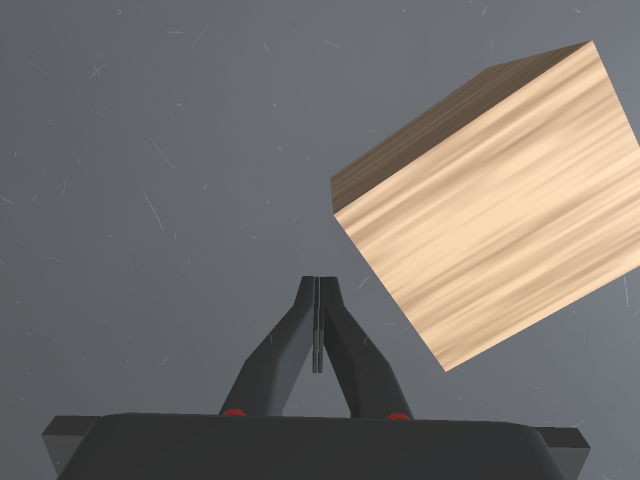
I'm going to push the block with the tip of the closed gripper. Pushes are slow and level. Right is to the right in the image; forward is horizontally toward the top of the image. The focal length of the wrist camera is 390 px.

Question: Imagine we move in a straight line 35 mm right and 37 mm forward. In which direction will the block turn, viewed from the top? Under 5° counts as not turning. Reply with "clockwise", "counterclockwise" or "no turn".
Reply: clockwise

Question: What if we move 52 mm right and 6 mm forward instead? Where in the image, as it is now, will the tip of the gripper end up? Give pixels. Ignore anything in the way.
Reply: (452, 282)
